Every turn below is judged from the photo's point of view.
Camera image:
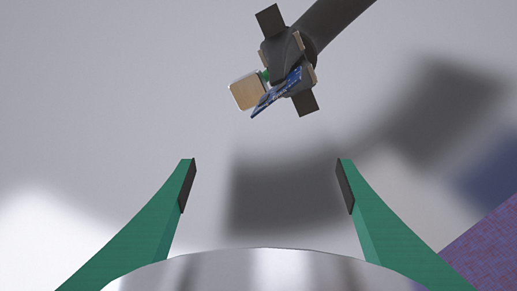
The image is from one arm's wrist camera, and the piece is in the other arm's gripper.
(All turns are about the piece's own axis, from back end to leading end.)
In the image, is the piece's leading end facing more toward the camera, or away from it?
Toward
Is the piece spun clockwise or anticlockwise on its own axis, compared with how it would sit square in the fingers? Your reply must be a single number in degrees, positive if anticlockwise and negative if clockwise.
14
